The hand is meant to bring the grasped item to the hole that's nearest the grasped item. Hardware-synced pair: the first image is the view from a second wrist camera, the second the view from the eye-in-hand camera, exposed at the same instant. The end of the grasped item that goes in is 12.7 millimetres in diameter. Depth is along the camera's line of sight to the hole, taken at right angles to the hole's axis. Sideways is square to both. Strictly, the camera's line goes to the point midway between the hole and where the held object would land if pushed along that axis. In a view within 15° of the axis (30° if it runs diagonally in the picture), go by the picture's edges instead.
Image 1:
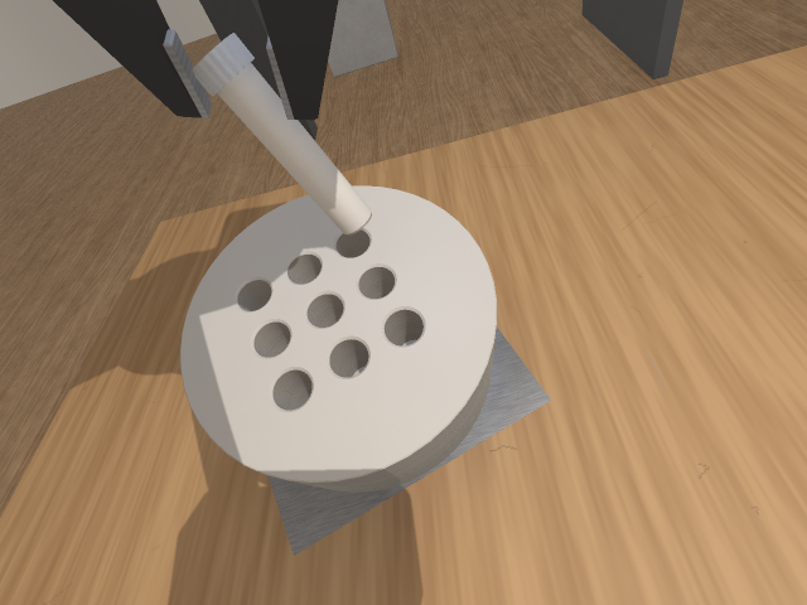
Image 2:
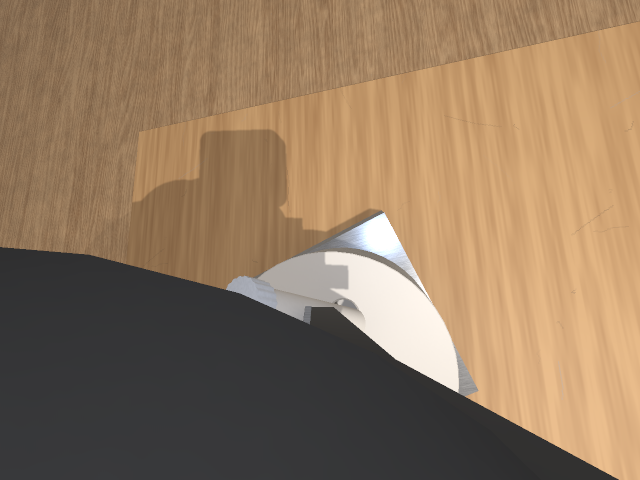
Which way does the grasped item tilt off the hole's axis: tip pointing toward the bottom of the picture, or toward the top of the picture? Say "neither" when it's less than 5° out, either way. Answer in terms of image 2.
Down
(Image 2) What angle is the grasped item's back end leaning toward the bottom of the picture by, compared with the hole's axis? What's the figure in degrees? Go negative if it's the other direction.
-17
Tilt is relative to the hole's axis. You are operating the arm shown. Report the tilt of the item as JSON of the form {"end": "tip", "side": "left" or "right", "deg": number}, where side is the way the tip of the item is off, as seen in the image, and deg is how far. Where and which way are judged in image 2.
{"end": "tip", "side": "right", "deg": 26}
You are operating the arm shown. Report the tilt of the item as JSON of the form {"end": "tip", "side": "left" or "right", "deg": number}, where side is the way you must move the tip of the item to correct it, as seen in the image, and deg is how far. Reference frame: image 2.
{"end": "tip", "side": "left", "deg": 26}
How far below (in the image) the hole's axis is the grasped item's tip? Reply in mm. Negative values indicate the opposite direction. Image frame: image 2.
1.1
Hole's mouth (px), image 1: [352, 241]
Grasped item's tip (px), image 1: [358, 223]
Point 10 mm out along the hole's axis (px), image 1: [345, 225]
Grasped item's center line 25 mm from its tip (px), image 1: [309, 166]
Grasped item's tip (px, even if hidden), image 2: [353, 323]
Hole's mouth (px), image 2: [343, 314]
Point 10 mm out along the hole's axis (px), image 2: [341, 319]
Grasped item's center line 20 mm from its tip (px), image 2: [326, 319]
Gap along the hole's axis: 11.6 mm
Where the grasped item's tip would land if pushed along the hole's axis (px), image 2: [355, 317]
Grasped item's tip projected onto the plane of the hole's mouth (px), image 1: [366, 242]
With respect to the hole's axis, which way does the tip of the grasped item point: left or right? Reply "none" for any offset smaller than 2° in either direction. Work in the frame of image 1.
Right
